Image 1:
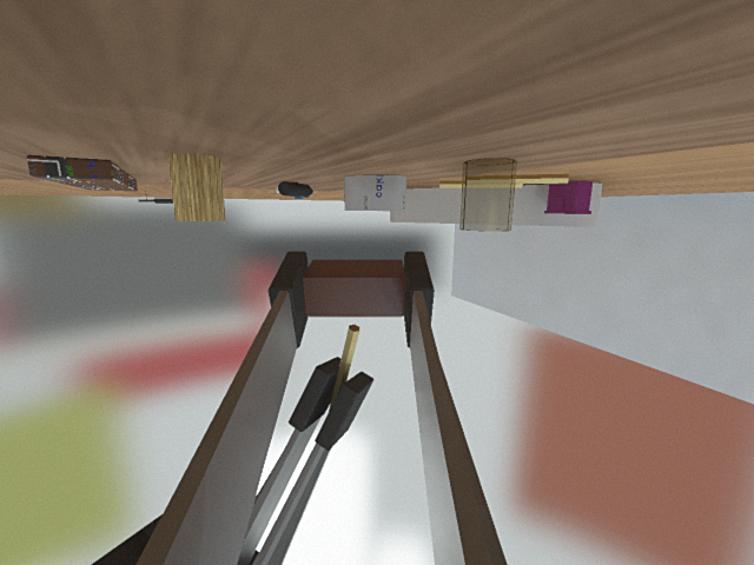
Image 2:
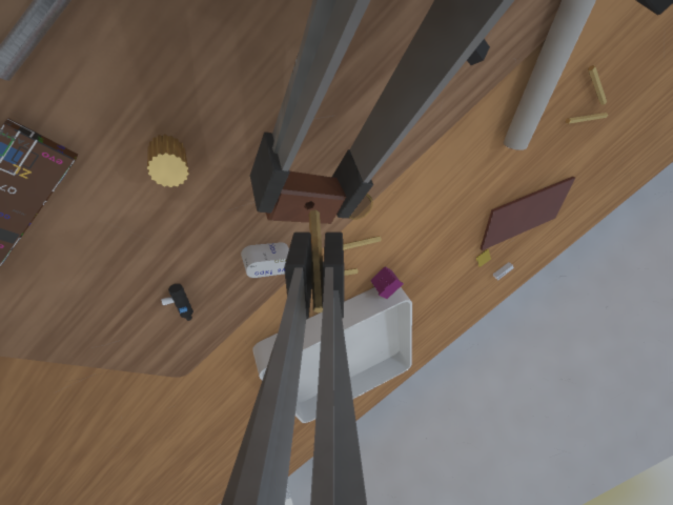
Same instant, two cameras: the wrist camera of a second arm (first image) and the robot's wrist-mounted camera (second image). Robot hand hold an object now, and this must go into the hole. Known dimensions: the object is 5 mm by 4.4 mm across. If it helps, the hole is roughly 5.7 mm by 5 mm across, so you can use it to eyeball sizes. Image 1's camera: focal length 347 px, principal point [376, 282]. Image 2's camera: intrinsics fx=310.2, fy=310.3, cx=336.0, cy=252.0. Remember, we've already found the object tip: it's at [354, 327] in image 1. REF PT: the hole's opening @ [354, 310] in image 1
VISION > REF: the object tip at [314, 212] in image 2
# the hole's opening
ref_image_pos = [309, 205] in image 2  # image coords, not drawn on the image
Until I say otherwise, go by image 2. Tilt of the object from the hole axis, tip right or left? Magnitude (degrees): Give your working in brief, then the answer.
Tip at [314, 212]
30 mm back along its center line: [317, 266]
If it were straight, that would be at [334, 263]
The difference has a component of 17.1 px left
At about 2.44 px/mm, that's 17.1 / 2.44 = 7.0 mm
Its tail end leans asin(7.0 / 30) = 13° that way, so its tip points right
=> 13° right
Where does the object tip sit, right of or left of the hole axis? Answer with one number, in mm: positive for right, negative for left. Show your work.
Tip at [314, 212], hole at [309, 205]
Gap along the axis ≈ 6.6 mm
Pushed straight in, it lands at [310, 203]
Its miss has a component of 1.4 px right
Scale that way ≈ 2.09 px/mm
Offset = 1.4 / 2.09 = 0.7 mm
=> 0.7
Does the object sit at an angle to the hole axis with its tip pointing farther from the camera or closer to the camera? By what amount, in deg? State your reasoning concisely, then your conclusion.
If it were straight, the object would be seen about 49° from end-on
It's seen about 46° from end-on
Its tail end leans 49 - 46 = 3° closer to the camera, so its tip points farther from the camera
=> 3° farther
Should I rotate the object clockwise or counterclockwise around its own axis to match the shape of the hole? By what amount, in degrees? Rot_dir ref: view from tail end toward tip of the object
Unclear from this view: probably between 14° clockwise and 15° counterclockwise. I'd look again from closer, or from another side.
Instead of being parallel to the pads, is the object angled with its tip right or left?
Left
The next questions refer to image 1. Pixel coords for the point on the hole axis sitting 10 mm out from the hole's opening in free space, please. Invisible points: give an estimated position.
[355, 333]
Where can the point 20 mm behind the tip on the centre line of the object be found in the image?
[344, 366]
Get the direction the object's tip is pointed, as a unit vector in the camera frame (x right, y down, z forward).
[0.23, -0.86, -0.45]
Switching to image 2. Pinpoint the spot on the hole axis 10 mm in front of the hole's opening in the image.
[315, 220]
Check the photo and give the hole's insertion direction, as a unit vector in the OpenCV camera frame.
[-0.32, -0.77, 0.55]
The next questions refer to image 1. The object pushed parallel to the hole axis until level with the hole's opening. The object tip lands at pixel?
[354, 312]
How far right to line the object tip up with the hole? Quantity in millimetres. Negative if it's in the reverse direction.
0.3
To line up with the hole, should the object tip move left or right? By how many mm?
0.3 mm right
